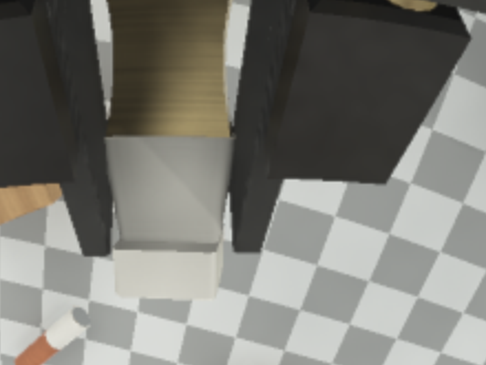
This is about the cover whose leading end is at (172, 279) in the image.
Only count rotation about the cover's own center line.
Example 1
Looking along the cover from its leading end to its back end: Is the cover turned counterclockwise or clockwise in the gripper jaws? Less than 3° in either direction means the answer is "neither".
counterclockwise
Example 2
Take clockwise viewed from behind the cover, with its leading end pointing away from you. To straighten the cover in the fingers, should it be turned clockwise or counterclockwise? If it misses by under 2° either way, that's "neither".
counterclockwise
